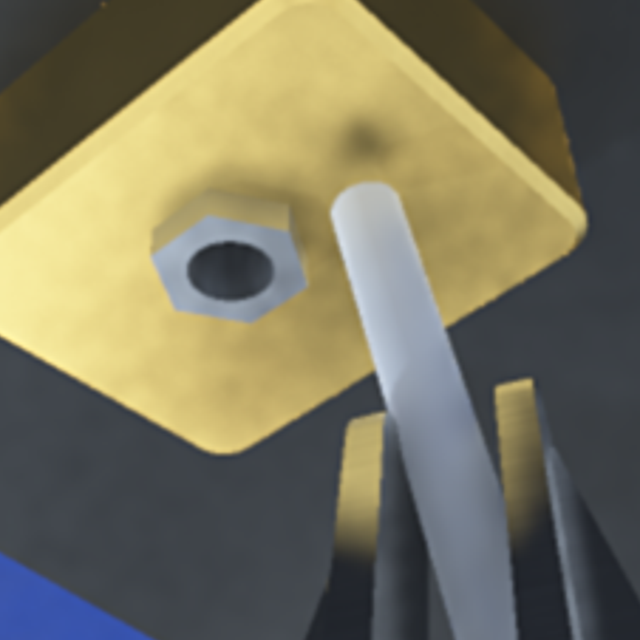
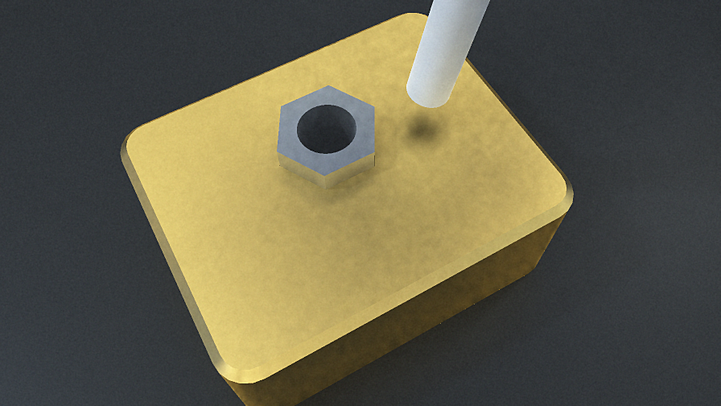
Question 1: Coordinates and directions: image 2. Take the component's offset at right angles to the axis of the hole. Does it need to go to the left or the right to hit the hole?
left

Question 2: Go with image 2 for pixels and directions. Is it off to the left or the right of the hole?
right

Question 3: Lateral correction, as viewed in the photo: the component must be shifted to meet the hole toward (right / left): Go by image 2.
Left

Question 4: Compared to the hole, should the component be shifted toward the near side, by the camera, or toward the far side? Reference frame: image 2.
Toward the near side, 8.6 mm.

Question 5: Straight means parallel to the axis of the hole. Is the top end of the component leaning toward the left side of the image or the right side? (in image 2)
Right side

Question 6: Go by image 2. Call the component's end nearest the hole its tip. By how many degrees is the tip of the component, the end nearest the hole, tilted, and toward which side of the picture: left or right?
9° to the left
